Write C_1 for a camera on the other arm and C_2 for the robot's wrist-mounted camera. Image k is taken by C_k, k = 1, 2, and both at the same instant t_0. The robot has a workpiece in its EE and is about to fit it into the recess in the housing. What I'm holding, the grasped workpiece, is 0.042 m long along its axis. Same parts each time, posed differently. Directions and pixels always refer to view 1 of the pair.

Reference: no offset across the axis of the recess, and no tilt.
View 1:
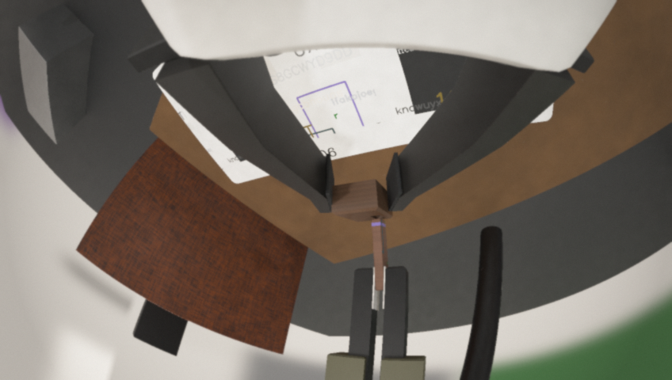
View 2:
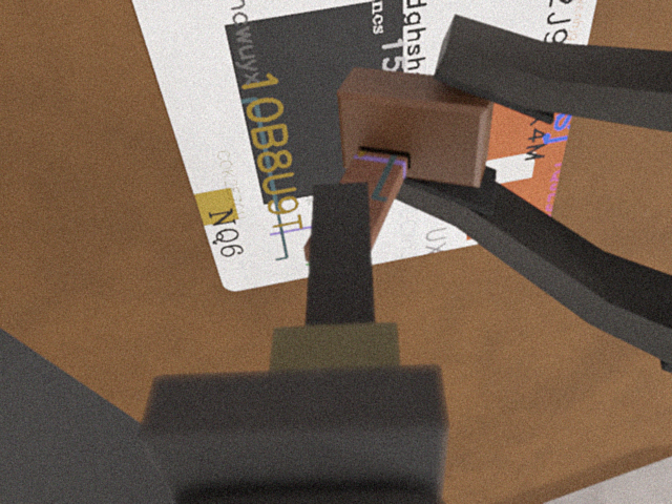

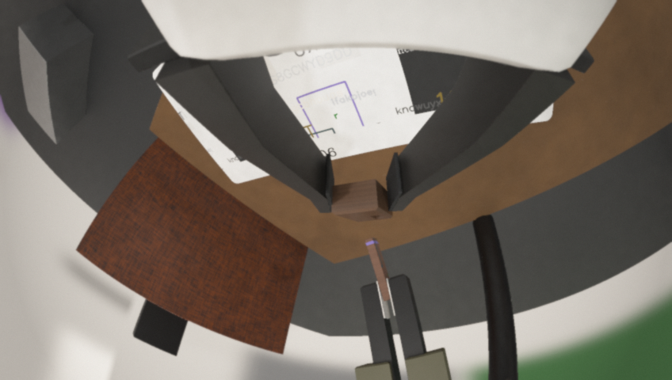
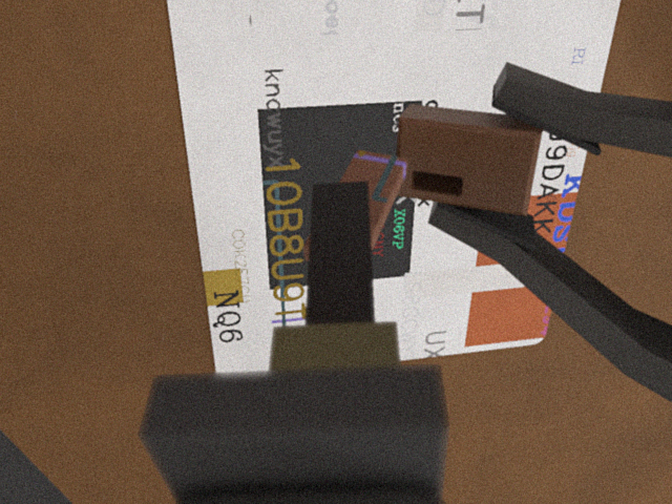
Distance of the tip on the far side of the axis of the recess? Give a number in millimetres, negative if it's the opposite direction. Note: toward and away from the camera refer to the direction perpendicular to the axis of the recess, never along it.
16
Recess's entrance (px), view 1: (378, 217)

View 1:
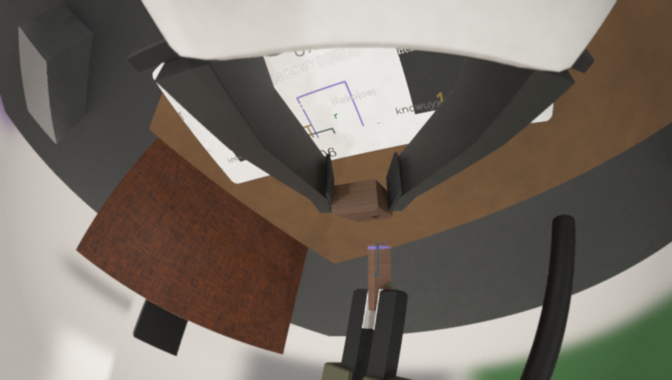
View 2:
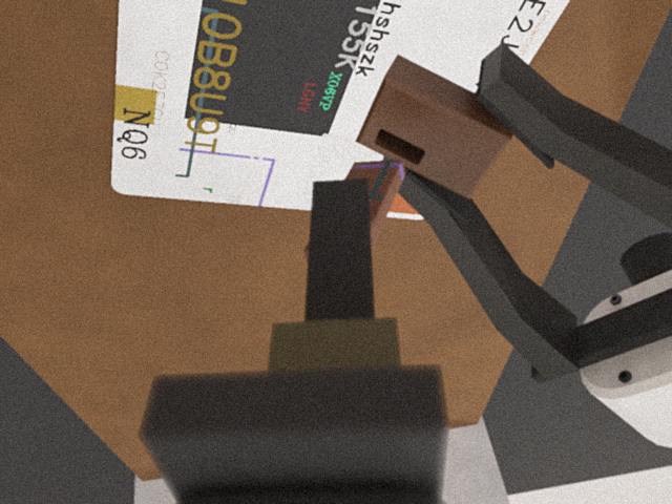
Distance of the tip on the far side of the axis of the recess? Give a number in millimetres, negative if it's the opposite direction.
3
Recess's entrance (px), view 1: (378, 217)
